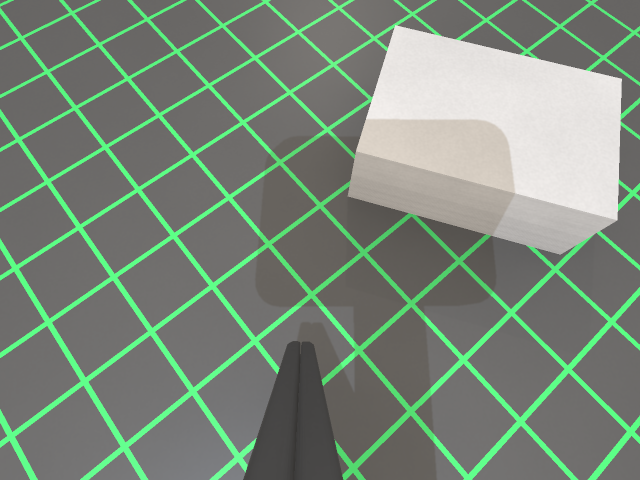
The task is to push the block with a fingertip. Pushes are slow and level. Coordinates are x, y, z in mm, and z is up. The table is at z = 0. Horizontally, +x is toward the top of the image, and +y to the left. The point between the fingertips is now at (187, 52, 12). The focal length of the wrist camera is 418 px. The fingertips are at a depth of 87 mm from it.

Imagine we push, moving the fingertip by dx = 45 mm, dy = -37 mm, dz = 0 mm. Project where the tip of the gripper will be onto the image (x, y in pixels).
(453, 173)

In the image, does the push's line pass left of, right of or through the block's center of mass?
Through it

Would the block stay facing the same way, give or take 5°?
Yes.

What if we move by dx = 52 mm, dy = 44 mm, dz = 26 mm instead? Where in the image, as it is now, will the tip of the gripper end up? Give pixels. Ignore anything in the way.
(76, 68)
